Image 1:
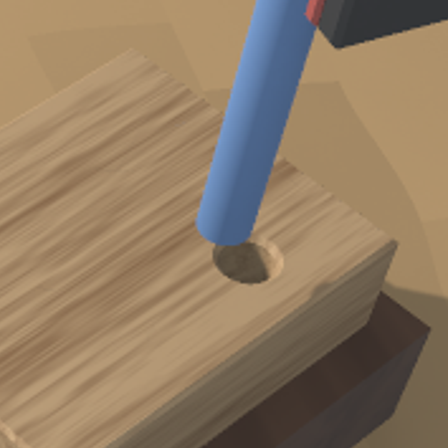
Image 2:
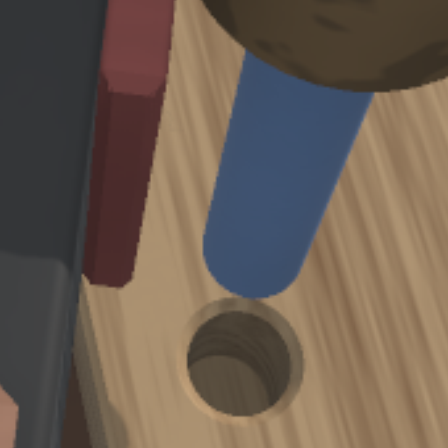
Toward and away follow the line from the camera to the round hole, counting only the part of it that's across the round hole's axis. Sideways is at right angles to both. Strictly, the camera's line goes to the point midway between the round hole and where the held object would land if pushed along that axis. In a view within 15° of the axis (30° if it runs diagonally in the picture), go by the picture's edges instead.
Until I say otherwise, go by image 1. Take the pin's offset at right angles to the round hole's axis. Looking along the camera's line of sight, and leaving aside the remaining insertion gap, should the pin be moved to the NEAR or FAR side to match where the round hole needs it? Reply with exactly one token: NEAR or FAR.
FAR

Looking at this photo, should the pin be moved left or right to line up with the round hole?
It should be moved right.

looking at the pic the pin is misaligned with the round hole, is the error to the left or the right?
to the left

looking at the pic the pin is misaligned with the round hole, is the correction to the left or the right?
to the right
